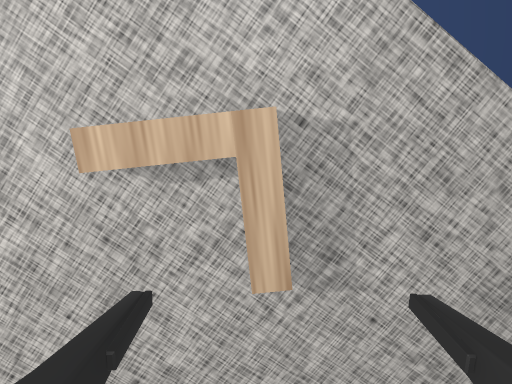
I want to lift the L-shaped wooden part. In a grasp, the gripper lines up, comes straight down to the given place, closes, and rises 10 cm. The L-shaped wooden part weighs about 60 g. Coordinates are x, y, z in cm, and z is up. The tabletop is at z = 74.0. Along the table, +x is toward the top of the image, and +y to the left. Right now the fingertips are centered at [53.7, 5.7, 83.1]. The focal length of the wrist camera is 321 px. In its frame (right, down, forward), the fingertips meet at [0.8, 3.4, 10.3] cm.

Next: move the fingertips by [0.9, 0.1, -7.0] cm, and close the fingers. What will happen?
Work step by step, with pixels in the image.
Open fingertips: [190, 213] and [346, 215]
Their height above the table: 2.2 cm
Way in: clear.
The fingers overlap it by 0.4 cm from their tips.
Width at the pads: 2.2 cm
Once gripped, the pads press on it about 10° from head-on.
Weight: about 60 g
Center of mass: [218, 174], 3.2 cm horizontally from the middle of where it's gripped
The pads can hold that.
Answer: It's held firmly, and lifts cleanly.
